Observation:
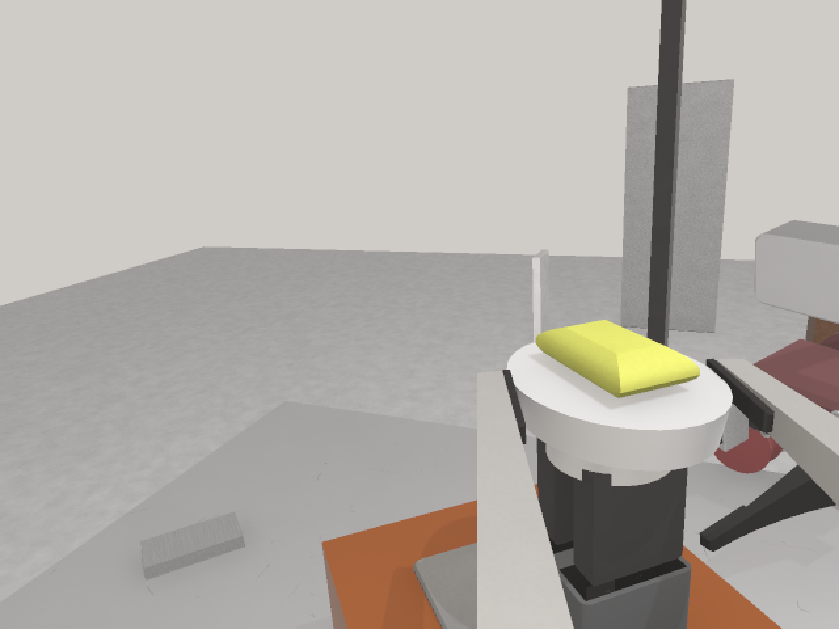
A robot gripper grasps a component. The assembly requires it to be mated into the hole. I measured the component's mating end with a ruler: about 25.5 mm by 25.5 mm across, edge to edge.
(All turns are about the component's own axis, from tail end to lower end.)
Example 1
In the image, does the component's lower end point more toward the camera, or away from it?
away
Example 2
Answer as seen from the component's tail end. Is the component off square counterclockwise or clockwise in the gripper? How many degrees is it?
21 deg counterclockwise
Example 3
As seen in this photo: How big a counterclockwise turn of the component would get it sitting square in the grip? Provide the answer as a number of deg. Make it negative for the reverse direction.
-21
